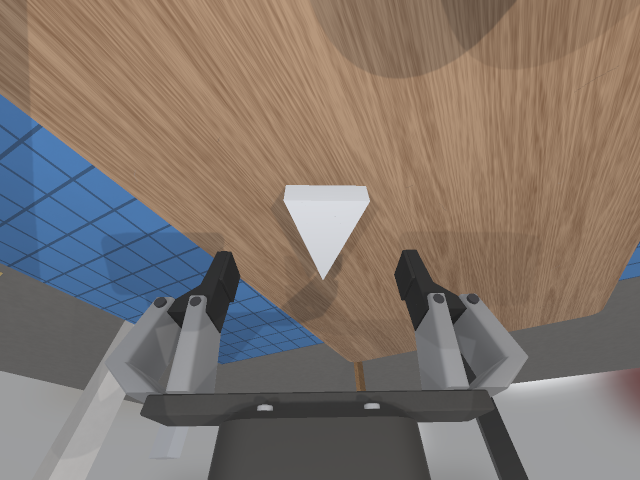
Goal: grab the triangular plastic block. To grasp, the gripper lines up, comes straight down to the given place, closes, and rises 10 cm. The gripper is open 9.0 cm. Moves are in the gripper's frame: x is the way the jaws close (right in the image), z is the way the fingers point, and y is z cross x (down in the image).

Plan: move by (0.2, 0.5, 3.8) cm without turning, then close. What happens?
It's held firmly, and lifts cleanly.
